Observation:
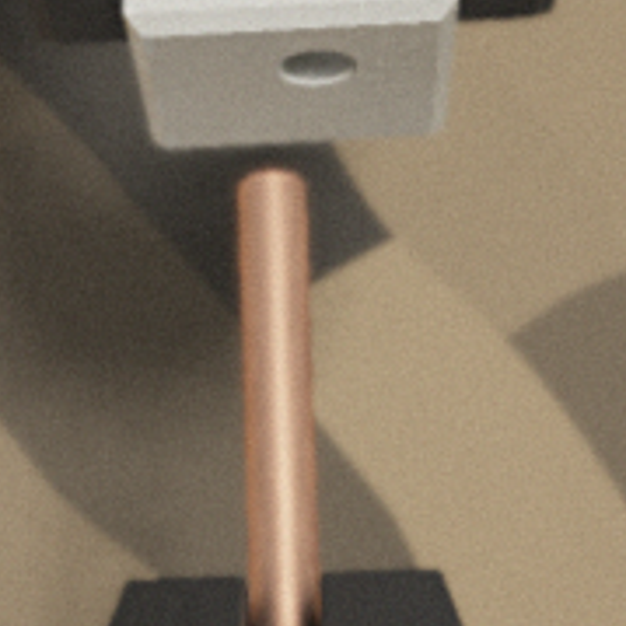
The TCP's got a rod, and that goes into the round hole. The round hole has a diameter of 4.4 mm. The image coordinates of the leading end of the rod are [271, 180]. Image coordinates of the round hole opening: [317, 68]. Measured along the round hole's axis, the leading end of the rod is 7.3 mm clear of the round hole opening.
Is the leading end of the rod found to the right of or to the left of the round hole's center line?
Left

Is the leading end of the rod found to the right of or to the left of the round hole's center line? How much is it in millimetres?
3.0 mm left

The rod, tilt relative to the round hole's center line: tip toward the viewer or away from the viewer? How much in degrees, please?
0°

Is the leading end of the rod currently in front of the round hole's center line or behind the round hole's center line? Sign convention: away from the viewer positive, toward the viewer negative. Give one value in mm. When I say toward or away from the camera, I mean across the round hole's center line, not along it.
-0.3
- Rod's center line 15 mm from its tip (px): [279, 420]
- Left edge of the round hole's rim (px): [281, 69]
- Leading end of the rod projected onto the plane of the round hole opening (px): [268, 68]
